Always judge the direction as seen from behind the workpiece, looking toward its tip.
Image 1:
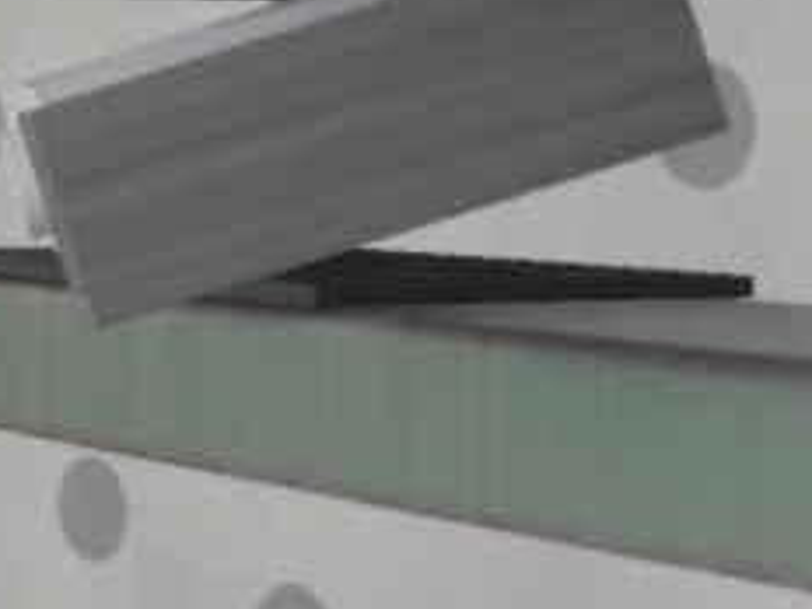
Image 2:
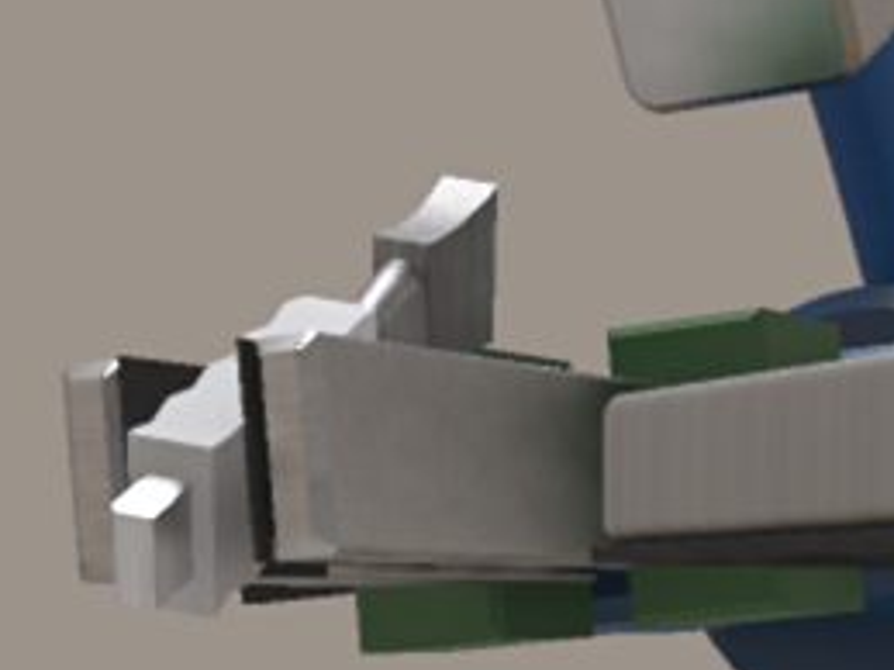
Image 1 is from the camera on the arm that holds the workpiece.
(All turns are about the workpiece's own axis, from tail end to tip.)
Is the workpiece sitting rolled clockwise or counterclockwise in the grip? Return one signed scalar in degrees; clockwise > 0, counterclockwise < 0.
-17.7
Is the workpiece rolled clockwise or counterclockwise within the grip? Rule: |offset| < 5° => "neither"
counterclockwise
